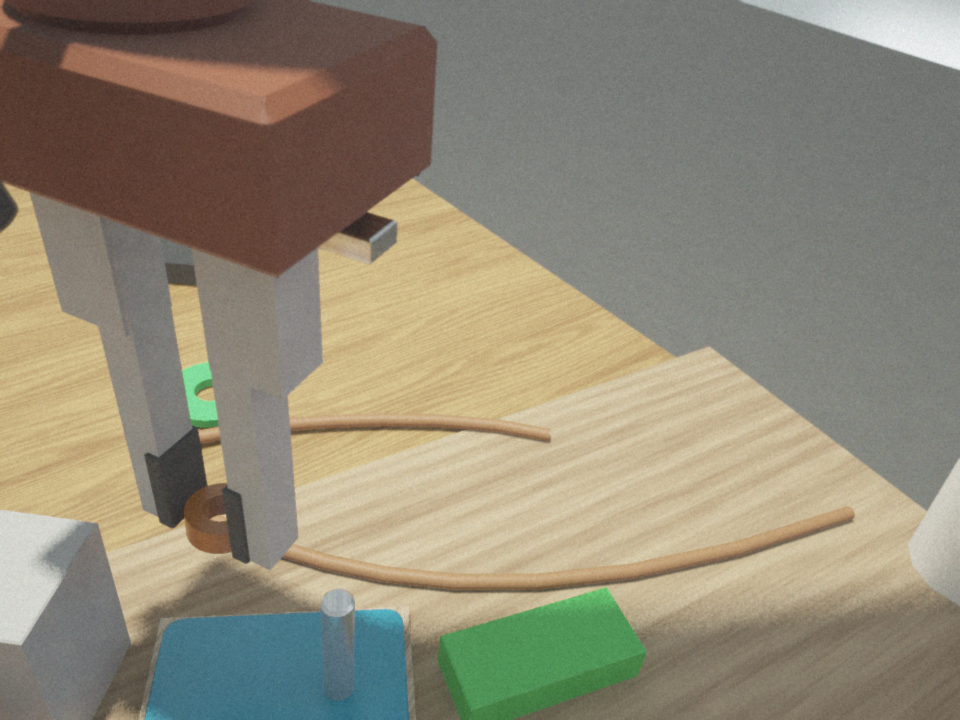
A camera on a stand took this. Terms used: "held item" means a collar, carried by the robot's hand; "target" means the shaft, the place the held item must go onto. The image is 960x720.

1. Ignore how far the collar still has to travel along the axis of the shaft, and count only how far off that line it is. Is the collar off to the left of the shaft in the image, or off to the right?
It's off to the left.

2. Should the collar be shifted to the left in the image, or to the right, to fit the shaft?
It should be shifted to the right.

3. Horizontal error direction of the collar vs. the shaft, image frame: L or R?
L

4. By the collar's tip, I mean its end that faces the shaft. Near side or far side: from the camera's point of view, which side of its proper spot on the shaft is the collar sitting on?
Far side

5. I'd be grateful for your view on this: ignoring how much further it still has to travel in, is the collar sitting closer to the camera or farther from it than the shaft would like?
farther

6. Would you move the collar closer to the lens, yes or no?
Yes

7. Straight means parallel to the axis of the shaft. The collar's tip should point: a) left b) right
b

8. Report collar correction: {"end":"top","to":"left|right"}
{"end":"top","to":"left"}
